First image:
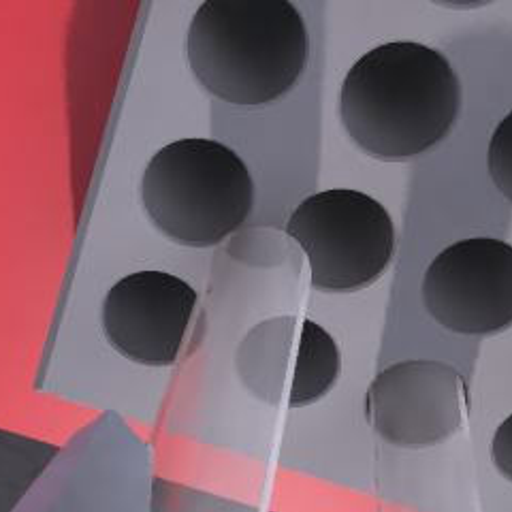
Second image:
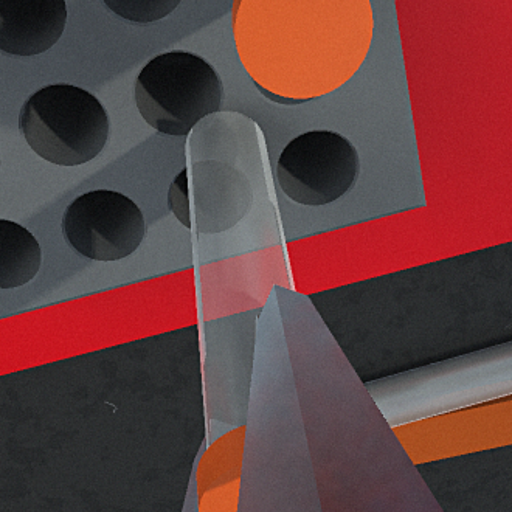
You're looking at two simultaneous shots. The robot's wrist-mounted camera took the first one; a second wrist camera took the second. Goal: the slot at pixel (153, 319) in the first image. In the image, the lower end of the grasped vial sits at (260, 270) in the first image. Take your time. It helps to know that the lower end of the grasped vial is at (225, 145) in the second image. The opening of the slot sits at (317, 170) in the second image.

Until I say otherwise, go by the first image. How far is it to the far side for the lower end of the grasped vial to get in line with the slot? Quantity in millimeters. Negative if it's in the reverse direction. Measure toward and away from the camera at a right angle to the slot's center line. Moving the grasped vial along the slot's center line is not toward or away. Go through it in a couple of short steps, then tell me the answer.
The first image: leading end at (260, 270), slot at (153, 319)
The second image: leading end at (225, 145), slot at (317, 170)
Let g be the gap along the axis, d the offset away from the first image's camera, and s the offset to the right in the first image
s ≈ 12.6 mm
In the first image it looks -9.1 mm out along the axis: 0.5 g + 0.86 d - 0.06 s = -9.1
In the second image it looks -12.7 mm across the axis (right is positive): 1.0 d - 0.06 s = -12.7
Solving: g = 3.9 mm, d = -11.9 mm
=> +11.9
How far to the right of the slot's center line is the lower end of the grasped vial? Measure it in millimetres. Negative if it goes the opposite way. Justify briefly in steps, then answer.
Leading end at (260, 270), slot at (153, 319)
Gap along the axis ≈ 4.0 mm
Pushed straight in, it lands at (262, 255)
Its miss has a component of 96.1 px right
Scale that way ≈ 7.61 px/mm
Offset = 96.1 / 7.61 = 12.6 mm
=> +12.6
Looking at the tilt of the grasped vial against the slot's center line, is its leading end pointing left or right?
Right
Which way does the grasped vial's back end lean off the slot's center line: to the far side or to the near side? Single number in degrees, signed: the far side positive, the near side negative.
-2
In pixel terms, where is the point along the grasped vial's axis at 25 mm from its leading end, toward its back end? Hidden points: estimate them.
(235, 365)
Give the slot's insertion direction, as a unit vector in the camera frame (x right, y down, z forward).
[0.08, -0.61, 0.78]
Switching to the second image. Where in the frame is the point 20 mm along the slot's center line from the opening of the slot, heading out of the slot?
(335, 225)
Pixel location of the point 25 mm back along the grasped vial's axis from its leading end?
(236, 228)
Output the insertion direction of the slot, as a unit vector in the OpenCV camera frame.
[-0.10, -0.59, 0.80]
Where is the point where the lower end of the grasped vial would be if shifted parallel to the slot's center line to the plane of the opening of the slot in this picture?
(223, 135)
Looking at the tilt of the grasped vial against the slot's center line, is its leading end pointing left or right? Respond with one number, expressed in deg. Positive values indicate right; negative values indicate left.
+1
